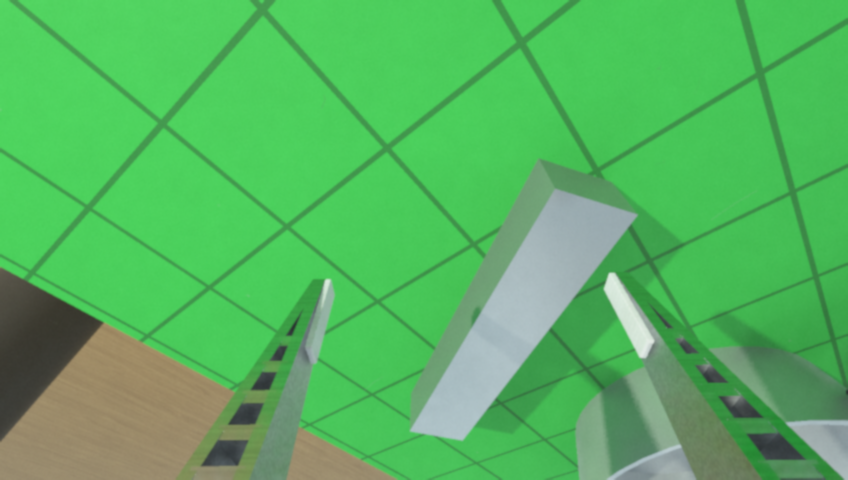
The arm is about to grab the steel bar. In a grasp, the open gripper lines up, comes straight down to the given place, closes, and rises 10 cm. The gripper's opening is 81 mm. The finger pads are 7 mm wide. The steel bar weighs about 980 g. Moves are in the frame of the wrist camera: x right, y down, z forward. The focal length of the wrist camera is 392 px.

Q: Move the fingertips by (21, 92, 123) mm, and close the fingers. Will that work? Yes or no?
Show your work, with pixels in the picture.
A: Open fingertips: (413, 412) and (546, 410)
Their height above the table: 7 mm
Way in: clear.
The fingers overlap it by 17 mm from their tips.
They only catch its edge, so the first finger pushes it aside.
Answer: No
